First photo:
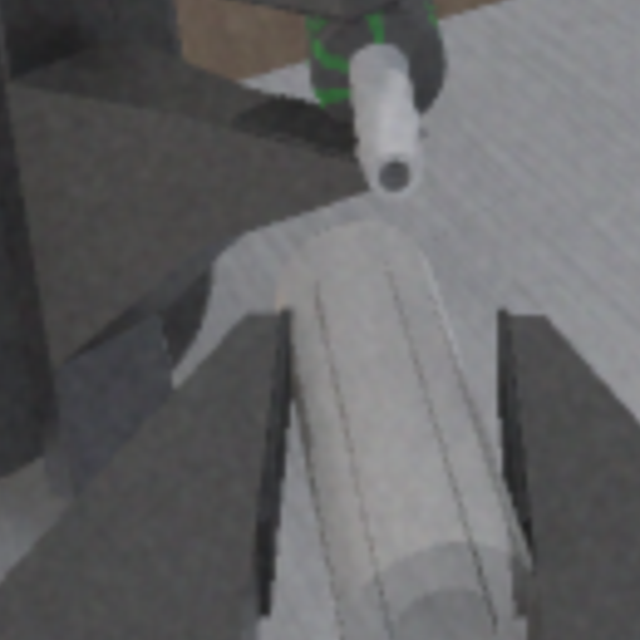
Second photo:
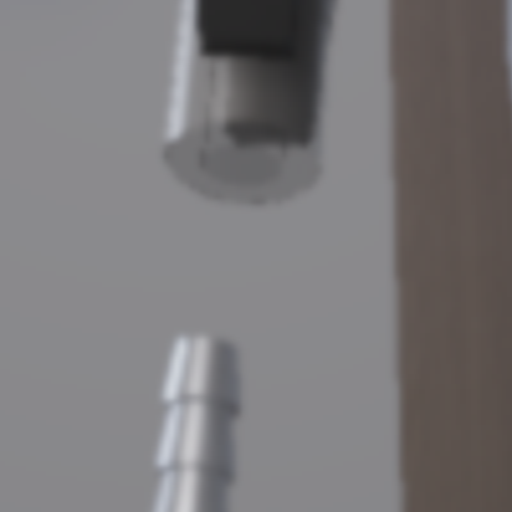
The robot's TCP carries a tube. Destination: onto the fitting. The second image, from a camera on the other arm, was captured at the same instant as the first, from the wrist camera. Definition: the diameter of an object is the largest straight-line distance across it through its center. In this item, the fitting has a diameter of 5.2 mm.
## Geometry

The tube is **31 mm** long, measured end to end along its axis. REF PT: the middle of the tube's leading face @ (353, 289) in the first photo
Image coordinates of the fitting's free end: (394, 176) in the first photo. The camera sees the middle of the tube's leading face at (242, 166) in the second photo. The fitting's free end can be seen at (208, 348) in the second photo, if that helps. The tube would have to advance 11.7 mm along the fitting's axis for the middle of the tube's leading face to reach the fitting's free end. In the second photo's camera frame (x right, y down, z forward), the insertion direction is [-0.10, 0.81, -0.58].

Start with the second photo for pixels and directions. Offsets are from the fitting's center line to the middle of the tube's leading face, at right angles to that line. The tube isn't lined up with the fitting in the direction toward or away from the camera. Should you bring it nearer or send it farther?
Farther
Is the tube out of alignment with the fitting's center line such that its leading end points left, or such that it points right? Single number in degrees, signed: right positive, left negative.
-0.2
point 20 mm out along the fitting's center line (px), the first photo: (419, 338)
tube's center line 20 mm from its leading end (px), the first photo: (405, 486)
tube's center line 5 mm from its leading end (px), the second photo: (247, 105)
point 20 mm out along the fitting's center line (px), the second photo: (232, 84)
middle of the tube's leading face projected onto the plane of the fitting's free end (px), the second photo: (228, 328)
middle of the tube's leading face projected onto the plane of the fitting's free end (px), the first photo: (345, 199)
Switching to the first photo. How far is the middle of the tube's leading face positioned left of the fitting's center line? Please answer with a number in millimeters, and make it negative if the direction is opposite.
4
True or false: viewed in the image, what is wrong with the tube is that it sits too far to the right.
False
